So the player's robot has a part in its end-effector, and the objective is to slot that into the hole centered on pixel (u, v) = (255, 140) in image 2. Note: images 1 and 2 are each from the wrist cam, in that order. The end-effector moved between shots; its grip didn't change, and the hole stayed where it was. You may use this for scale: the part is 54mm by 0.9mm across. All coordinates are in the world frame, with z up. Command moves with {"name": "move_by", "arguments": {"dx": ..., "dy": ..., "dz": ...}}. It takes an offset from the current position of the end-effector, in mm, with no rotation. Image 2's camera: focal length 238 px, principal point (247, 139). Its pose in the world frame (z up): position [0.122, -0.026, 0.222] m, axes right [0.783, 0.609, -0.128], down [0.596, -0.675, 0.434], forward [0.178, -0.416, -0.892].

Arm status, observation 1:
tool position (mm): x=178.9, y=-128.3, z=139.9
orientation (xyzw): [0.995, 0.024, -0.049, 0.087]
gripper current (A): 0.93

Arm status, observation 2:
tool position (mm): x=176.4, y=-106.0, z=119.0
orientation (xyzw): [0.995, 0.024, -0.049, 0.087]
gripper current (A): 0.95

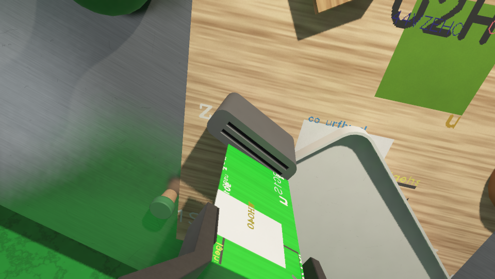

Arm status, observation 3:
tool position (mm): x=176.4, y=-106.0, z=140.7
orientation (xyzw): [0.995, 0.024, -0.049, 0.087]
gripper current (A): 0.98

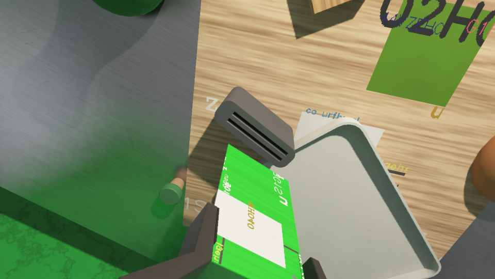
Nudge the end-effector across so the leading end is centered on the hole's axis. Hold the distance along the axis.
{"name": "move_by", "arguments": {"dx": -7.5, "dy": 0.3, "dz": 0.0}}
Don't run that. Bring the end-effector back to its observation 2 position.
{"name": "move_by", "arguments": {"dx": 0.0, "dy": 0.0, "dz": -21.7}}
